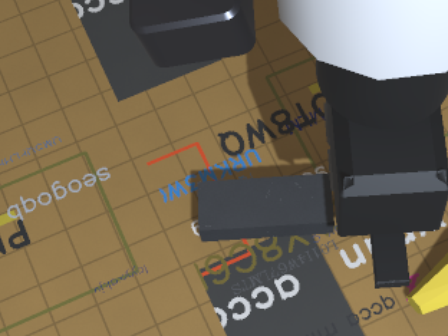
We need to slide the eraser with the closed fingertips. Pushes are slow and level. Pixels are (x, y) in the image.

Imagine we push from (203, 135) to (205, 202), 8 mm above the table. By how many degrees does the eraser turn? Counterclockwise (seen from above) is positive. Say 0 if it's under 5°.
24
